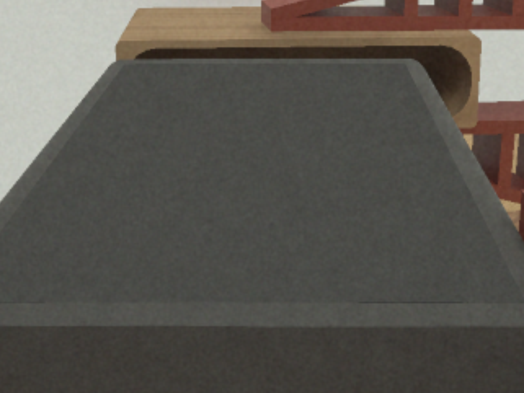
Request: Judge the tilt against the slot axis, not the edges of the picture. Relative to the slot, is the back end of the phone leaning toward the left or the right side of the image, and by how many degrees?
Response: Toward the left side, 3 degrees
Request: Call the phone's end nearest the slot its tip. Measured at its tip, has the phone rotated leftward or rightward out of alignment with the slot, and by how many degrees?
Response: Rightward, 3°
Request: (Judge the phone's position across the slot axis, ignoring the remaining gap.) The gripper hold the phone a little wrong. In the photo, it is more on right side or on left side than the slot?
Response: Left side
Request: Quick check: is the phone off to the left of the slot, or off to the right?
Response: It's off to the left.
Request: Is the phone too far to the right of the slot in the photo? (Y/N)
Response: N
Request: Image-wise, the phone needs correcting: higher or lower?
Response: Lower
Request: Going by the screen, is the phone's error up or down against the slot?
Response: The error is up on the screen.
